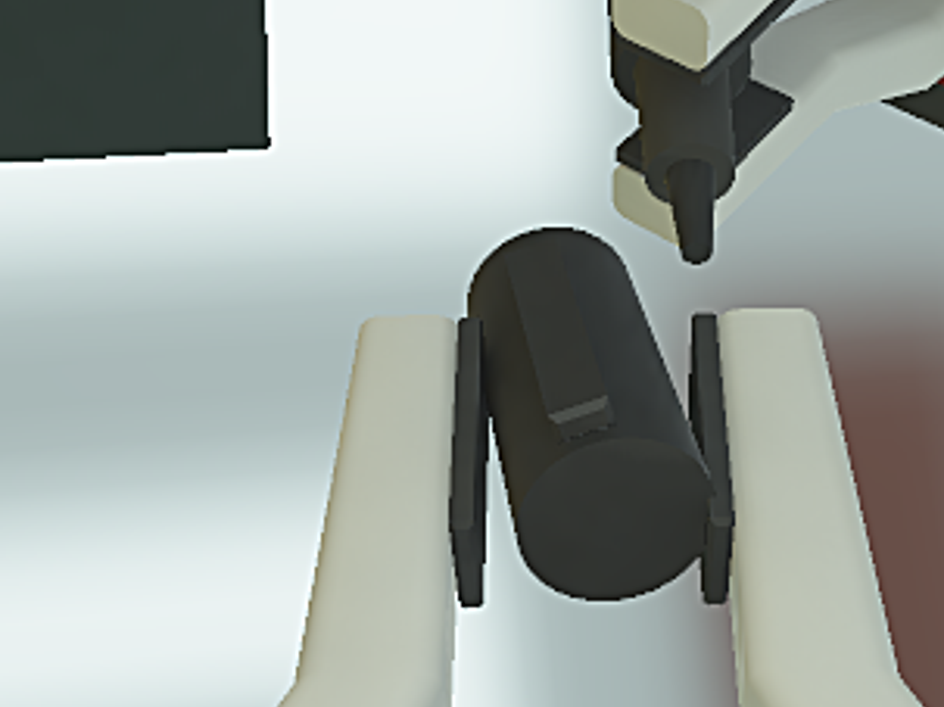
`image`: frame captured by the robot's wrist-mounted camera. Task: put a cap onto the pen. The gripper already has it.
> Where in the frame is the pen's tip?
(696, 253)

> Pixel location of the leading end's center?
(549, 298)

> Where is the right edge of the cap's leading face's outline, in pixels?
(630, 287)

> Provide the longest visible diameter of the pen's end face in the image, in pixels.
32

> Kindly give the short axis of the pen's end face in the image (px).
21

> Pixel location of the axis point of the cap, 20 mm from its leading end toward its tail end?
(590, 435)

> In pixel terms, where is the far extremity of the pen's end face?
(696, 264)

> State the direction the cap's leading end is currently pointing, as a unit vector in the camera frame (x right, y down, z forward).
[-0.15, -0.46, 0.87]

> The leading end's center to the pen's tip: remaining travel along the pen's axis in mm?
14.2 mm

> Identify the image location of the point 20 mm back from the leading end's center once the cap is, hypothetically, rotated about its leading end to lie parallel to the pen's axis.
(549, 495)

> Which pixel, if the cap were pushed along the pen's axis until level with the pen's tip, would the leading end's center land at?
(549, 180)

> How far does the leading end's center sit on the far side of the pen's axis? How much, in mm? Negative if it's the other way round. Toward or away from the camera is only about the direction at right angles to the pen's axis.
-10.9

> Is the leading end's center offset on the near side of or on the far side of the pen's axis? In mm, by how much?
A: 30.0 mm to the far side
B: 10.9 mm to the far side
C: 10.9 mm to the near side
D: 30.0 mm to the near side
C

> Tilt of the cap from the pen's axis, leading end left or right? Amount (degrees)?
10° left

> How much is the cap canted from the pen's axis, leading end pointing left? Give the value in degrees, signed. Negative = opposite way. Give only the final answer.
10

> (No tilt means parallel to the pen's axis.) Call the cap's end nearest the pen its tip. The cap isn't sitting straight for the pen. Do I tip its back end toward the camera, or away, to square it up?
Away

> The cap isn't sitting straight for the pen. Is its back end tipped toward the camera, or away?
Toward
